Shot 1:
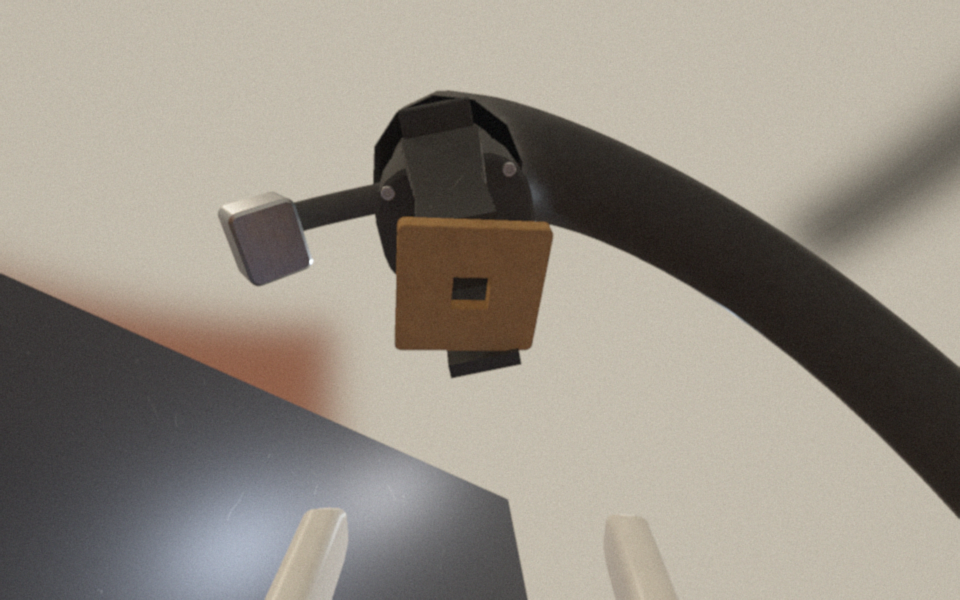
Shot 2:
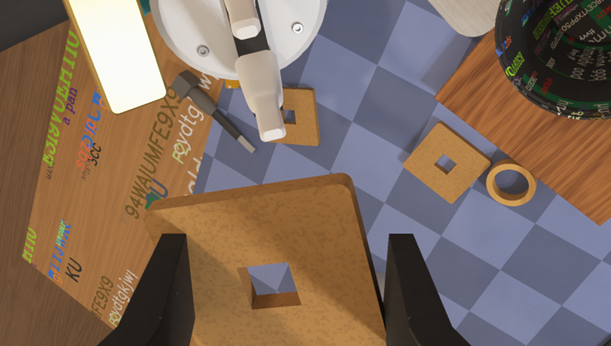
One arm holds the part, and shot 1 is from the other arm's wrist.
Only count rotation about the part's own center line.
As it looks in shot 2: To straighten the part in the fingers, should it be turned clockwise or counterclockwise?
clockwise
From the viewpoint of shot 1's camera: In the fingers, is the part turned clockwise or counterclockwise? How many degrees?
15° clockwise
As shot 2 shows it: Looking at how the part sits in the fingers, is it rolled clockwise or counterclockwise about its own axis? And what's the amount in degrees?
15° counterclockwise
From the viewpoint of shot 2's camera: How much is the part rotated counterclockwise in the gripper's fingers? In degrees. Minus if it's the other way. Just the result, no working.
15
